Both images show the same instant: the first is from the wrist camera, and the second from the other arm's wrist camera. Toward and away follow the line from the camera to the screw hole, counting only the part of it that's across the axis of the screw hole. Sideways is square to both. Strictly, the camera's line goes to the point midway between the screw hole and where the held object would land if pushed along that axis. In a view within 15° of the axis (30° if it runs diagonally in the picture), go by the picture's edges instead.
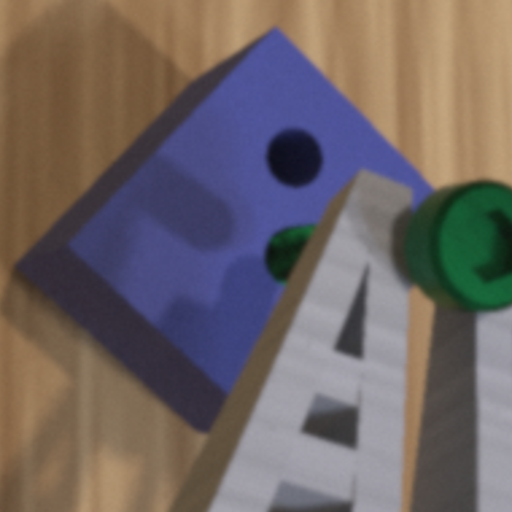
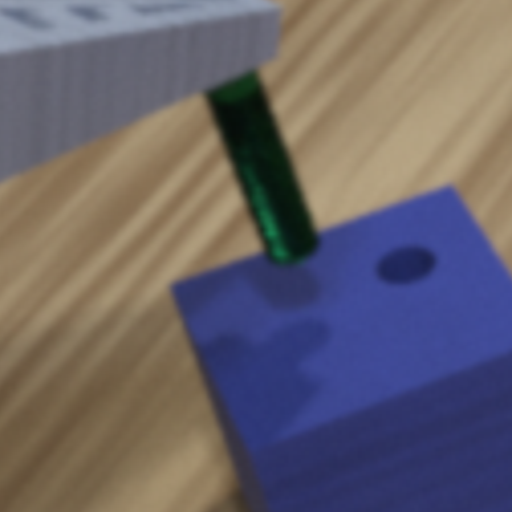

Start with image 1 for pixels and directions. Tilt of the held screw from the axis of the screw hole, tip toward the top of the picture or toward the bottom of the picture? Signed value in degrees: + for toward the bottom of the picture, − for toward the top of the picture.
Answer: -2
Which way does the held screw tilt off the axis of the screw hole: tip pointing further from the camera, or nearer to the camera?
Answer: Further
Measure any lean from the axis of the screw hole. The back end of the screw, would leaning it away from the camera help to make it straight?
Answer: Yes
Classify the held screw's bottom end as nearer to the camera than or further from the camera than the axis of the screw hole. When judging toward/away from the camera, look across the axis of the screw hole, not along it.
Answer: Nearer
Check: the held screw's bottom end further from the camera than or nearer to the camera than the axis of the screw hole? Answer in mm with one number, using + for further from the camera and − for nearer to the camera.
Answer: -8
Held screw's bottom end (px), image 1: (291, 256)
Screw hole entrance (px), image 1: (294, 157)
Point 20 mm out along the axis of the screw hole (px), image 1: (371, 128)
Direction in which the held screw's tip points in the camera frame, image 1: [-0.42, 0.10, 0.90]
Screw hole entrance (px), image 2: (406, 265)
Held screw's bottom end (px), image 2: (293, 248)
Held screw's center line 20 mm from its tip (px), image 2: (236, 97)
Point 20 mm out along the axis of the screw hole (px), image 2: (367, 118)
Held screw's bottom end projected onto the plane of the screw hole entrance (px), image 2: (316, 324)
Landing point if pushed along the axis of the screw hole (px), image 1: (255, 263)
